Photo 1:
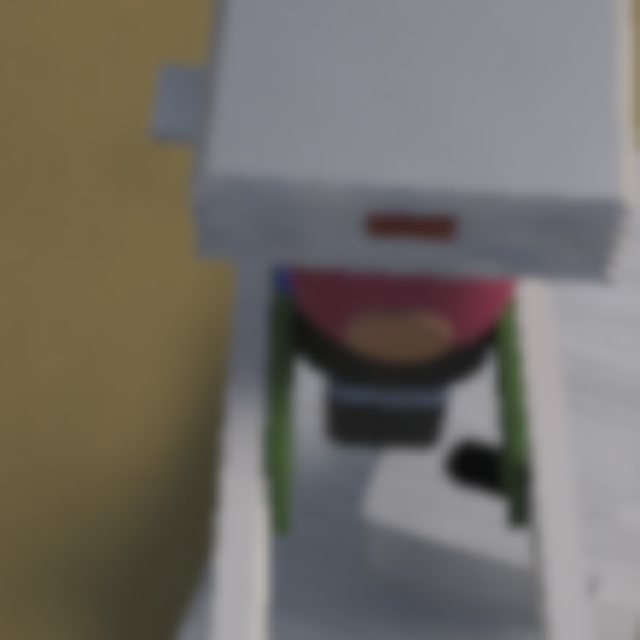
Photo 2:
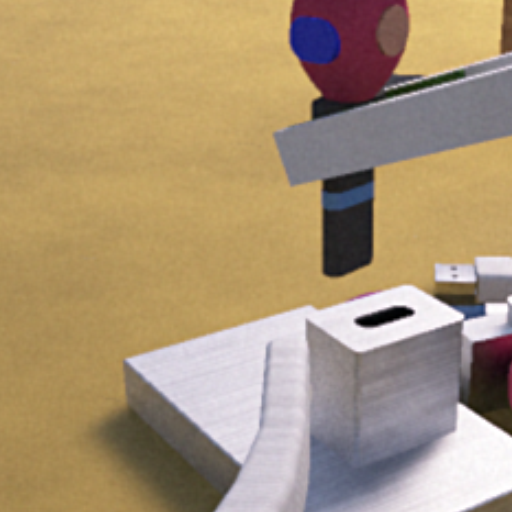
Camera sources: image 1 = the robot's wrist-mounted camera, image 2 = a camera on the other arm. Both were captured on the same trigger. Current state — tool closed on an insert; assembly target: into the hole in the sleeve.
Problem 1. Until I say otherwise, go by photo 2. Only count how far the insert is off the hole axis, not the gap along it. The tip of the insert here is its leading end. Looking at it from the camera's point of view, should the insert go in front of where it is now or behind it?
behind
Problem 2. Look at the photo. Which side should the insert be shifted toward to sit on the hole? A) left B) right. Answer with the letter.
B
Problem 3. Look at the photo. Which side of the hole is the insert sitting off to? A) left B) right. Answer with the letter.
A
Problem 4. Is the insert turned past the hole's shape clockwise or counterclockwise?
counterclockwise
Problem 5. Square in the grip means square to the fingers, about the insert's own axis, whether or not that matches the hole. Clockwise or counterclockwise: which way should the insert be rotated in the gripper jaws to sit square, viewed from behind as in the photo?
Counterclockwise
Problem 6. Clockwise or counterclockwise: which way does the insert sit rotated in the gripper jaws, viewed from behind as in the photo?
Clockwise
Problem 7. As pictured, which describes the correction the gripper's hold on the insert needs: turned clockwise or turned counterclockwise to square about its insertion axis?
It needs to be turned counterclockwise.
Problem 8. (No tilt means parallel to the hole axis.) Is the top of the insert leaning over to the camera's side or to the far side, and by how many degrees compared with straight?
To the far side, 2.8 degrees.
